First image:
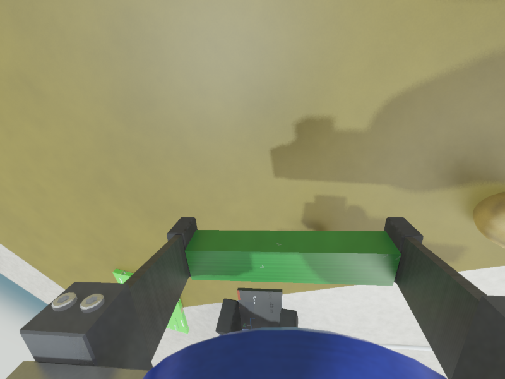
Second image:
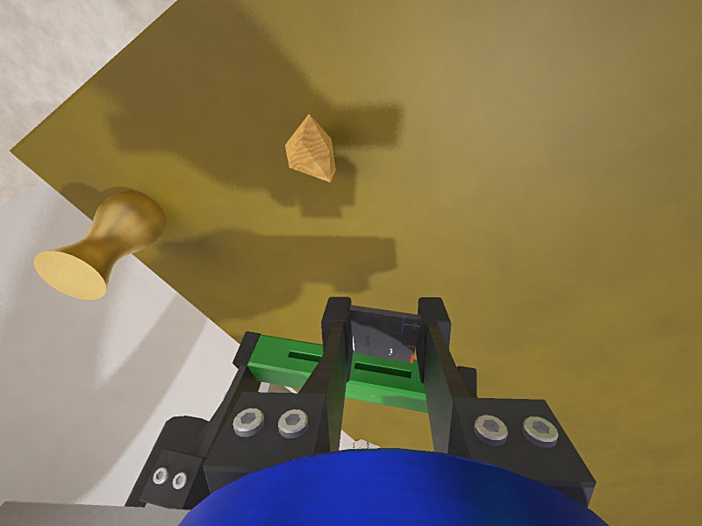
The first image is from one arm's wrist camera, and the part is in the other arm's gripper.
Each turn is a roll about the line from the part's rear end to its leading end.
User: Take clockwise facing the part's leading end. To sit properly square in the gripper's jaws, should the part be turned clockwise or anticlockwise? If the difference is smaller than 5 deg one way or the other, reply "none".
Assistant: Clockwise
